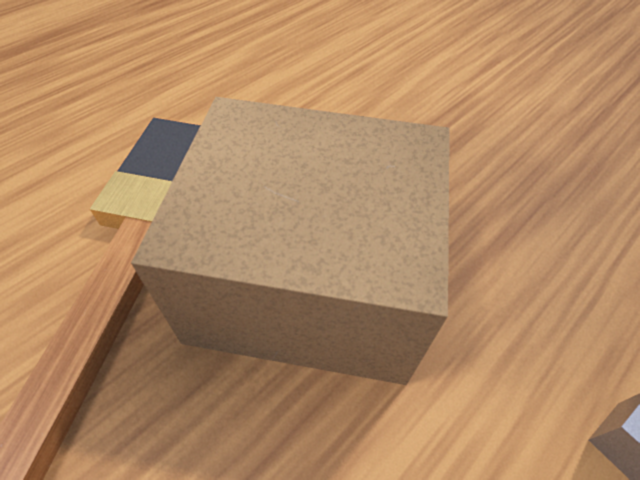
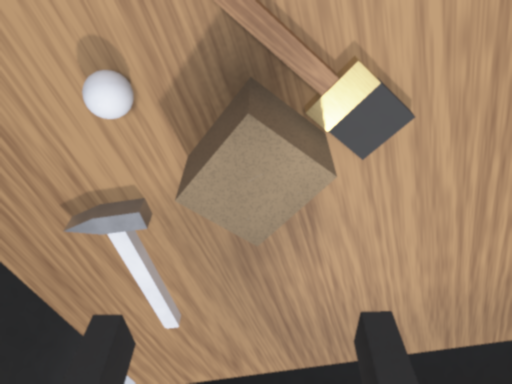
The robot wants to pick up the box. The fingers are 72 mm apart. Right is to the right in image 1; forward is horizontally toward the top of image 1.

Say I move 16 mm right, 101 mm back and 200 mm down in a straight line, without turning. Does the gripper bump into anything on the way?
No.
